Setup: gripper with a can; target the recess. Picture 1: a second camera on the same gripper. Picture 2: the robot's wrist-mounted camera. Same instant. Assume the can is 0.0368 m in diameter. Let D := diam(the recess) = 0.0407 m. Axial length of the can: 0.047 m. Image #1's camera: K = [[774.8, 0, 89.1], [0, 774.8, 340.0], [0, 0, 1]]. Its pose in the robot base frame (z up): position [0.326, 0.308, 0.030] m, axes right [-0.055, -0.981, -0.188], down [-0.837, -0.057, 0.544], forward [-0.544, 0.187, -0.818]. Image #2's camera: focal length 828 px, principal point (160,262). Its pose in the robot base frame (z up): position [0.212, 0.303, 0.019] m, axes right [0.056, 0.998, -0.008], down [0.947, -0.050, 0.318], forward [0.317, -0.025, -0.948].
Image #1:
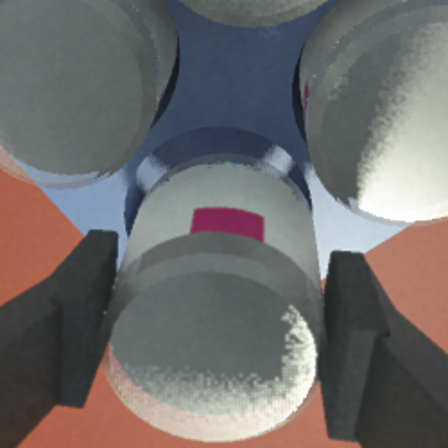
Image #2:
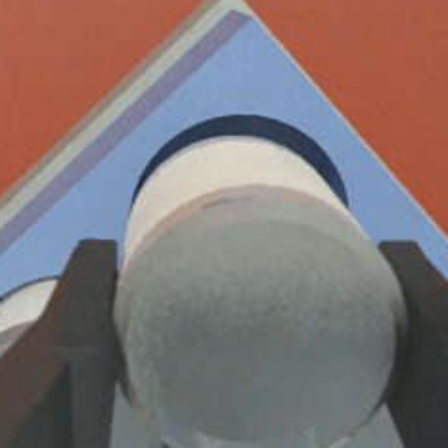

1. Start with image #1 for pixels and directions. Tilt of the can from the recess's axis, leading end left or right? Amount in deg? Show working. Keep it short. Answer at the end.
Leading end at (222,234)
30 mm back along its center line: (215,308)
If it were straight, that would be at (214,307)
The difference has a component of 0.3 px right
At about 5.69 px/mm, that's 0.3 / 5.69 = 0.1 mm
Its rear end leans asin(0.1 / 30) = 0° that way
Answer: 0°
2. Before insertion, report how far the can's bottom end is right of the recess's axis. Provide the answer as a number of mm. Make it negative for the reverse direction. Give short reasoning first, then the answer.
Leading end at (222,234), recess at (216,218)
Gap along the axis ≈ 8.1 mm
Pushed straight in, it lands at (224,218)
Its miss has a component of 8.7 px right
Scale that way ≈ 4.63 px/mm
Offset = 8.7 / 4.63 = 1.9 mm
Answer: 1.9
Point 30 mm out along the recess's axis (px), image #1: (207,284)
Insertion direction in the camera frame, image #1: [0.19, -0.54, 0.82]
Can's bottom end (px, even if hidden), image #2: (232,237)
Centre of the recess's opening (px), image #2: (239,224)
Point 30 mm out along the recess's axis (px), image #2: (255,279)
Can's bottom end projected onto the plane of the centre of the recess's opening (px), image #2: (228,225)
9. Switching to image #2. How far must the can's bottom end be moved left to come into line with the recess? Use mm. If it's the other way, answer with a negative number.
-1.8
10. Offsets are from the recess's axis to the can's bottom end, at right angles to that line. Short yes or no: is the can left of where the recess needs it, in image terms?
Yes
